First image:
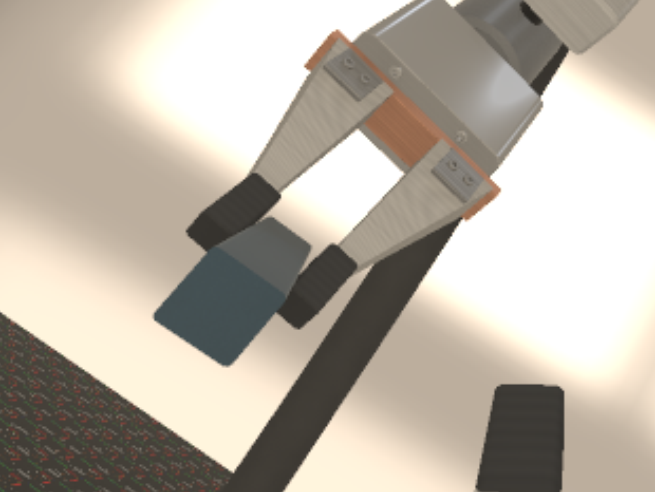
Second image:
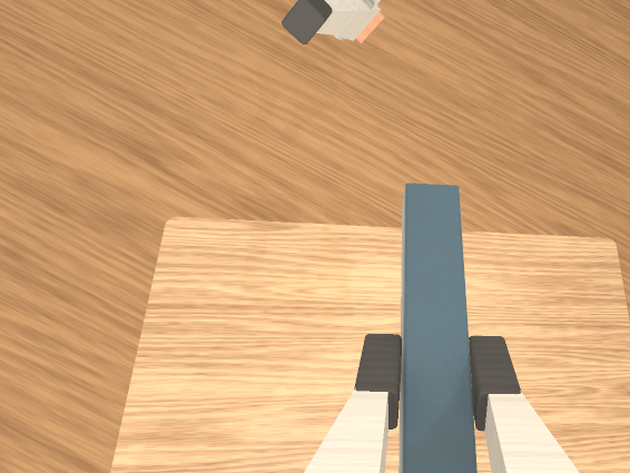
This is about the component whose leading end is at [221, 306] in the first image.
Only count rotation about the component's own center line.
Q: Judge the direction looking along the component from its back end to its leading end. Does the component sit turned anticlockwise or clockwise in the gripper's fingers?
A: Clockwise
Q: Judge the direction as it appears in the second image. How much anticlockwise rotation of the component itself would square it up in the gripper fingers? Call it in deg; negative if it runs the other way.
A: 5
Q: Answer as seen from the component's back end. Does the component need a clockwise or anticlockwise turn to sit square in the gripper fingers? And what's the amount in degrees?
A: Anticlockwise, 5°
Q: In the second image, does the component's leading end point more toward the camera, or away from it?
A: Away
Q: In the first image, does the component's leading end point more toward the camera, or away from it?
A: Toward
